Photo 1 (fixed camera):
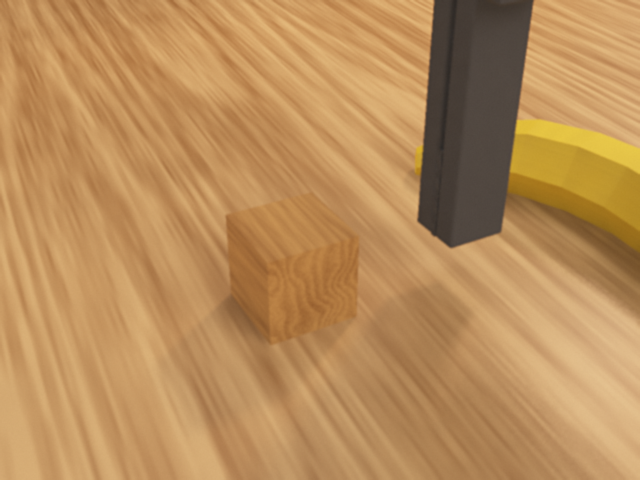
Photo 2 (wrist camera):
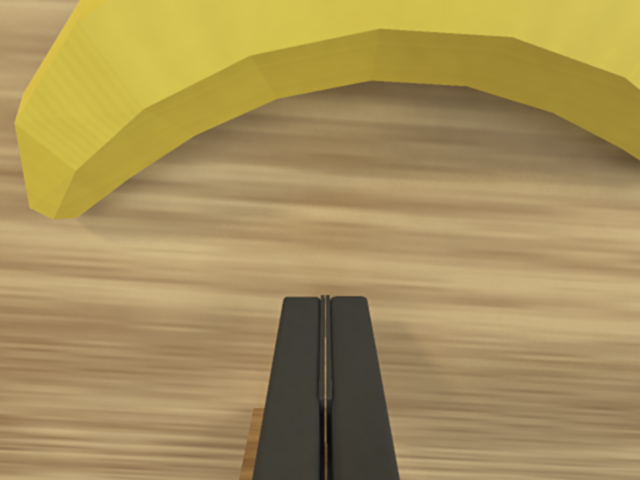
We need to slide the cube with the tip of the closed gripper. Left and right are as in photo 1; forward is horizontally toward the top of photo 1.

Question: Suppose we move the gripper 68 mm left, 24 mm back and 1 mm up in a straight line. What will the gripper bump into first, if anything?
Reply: The cube
